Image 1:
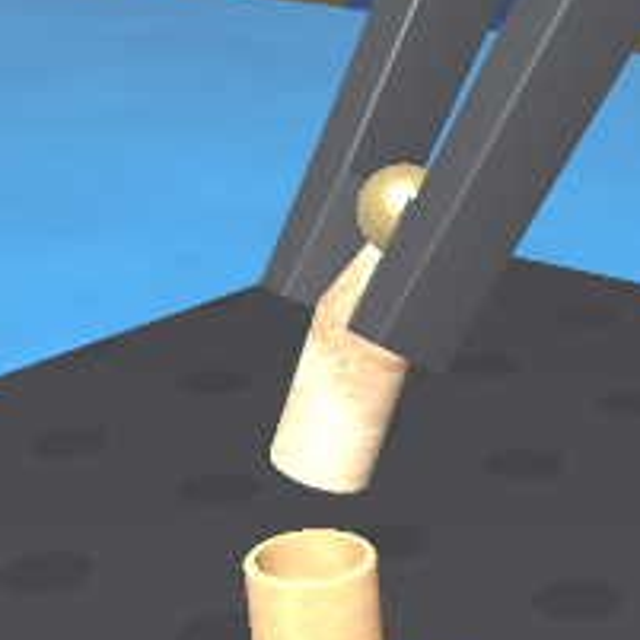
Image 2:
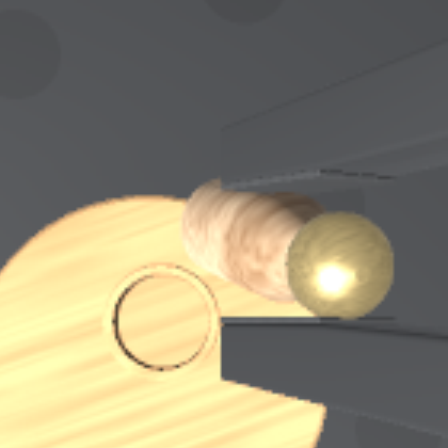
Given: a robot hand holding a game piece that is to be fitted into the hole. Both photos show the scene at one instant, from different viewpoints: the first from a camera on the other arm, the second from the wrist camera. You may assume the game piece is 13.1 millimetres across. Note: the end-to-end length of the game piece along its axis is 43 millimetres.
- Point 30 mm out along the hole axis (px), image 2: (155, 322)
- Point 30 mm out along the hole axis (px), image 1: (290, 329)
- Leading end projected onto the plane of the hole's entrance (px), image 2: (224, 228)
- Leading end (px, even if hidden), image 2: (225, 225)
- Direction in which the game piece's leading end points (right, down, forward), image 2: [-0.38, -0.19, 0.91]

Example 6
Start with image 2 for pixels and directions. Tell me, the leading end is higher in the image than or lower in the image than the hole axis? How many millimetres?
12.9 mm higher

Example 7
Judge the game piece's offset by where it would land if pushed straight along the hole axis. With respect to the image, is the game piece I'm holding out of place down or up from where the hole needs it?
up
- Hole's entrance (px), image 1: (310, 556)
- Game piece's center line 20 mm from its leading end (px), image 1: (363, 335)
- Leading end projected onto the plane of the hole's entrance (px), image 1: (321, 504)

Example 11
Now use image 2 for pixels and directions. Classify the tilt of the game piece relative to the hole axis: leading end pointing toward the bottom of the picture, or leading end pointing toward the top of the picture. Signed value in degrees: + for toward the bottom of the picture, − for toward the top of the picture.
-11

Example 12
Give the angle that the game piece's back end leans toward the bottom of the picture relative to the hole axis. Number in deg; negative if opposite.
11
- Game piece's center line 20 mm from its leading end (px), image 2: (280, 245)
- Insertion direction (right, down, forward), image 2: [-0.08, 0.00, 1.00]

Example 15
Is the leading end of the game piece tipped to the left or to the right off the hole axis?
Left

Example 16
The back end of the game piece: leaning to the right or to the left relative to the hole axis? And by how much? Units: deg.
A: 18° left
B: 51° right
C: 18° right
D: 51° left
C
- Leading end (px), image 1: (318, 470)
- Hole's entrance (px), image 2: (161, 321)

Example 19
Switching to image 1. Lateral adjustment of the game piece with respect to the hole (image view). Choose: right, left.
Left

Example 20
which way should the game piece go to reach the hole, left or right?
left
